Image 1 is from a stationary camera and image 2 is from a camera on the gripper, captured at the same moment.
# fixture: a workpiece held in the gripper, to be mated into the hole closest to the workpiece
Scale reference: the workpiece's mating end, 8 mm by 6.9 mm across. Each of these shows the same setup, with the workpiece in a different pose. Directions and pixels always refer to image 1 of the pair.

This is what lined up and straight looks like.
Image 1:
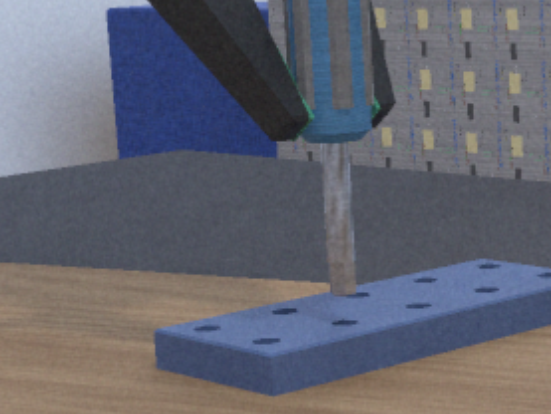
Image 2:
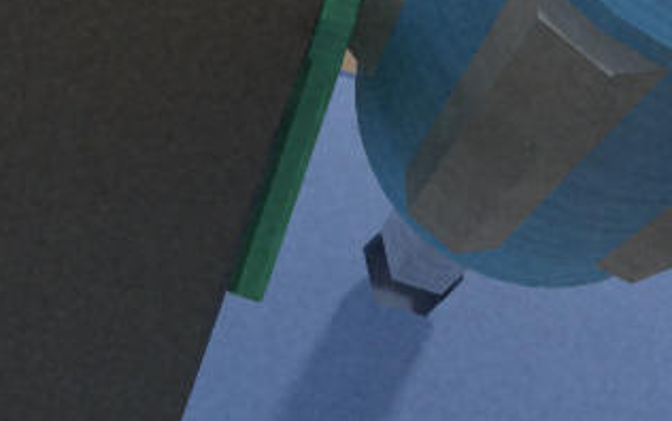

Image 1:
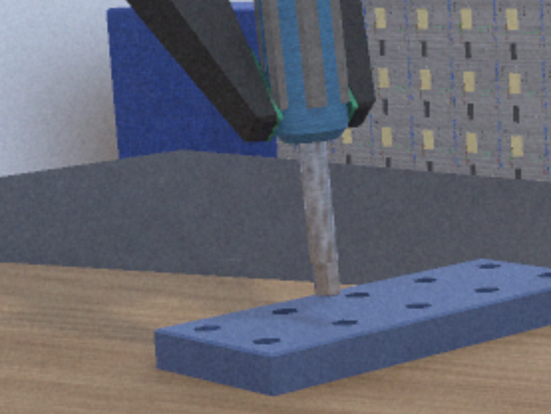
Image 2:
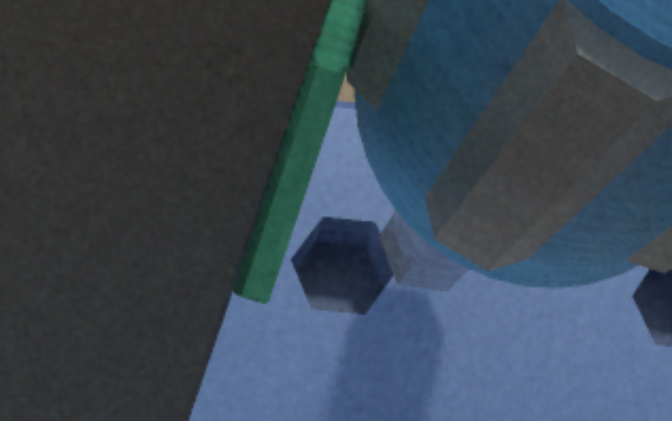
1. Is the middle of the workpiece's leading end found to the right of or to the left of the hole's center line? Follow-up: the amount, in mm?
left, 4.4 mm

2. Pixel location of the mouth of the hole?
(345, 322)

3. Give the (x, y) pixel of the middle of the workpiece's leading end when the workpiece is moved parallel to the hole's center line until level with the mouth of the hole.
(330, 326)

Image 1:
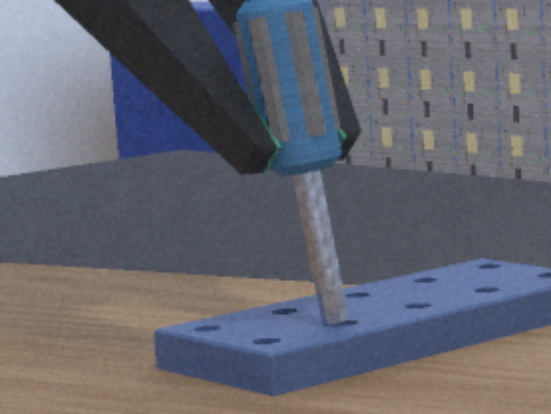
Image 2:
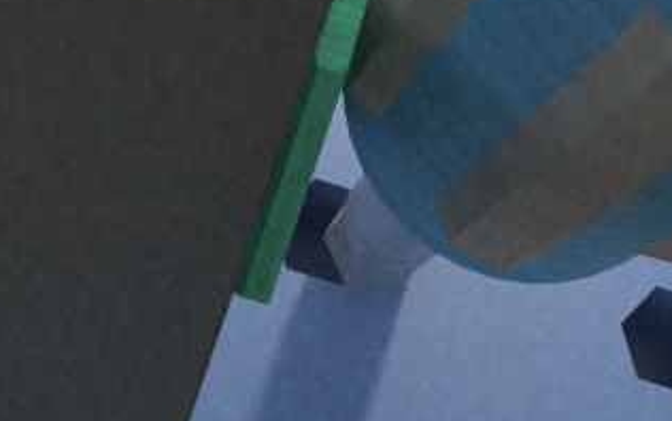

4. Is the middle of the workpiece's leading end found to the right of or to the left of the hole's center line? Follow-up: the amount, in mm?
left, 2.7 mm

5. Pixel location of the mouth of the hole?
(345, 322)

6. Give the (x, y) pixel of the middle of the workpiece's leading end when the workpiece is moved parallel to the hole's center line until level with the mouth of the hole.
(336, 325)

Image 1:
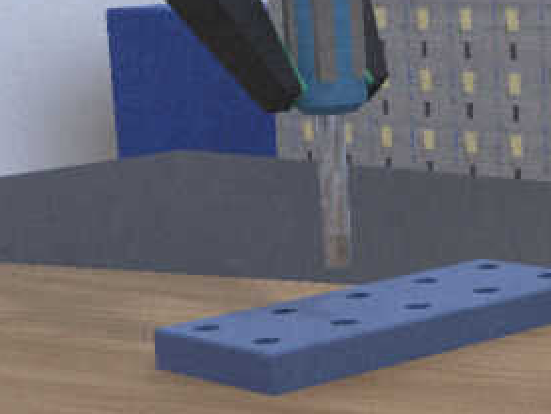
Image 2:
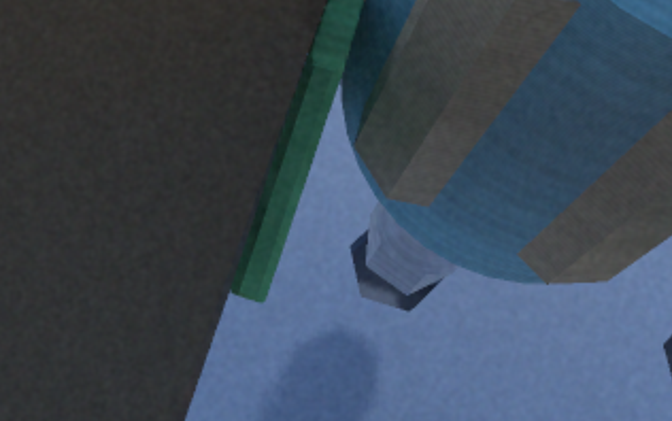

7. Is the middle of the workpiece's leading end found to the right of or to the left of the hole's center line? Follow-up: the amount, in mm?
left, 0.7 mm

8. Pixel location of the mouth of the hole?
(345, 322)

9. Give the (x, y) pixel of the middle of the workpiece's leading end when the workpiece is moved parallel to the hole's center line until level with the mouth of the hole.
(342, 321)

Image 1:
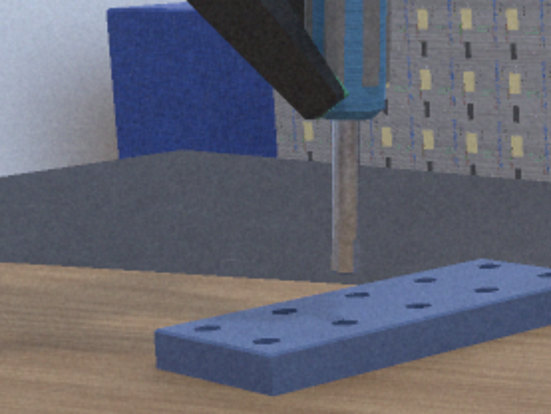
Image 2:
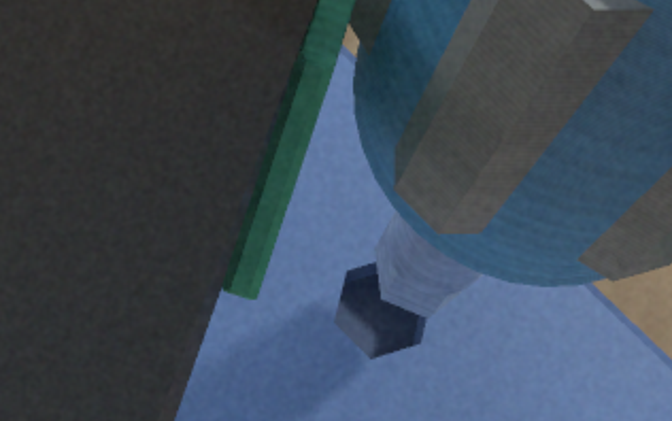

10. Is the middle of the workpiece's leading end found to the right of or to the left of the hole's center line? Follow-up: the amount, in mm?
right, 1.0 mm

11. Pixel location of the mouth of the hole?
(345, 322)

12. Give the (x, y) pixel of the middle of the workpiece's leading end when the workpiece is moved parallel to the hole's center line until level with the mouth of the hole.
(348, 323)
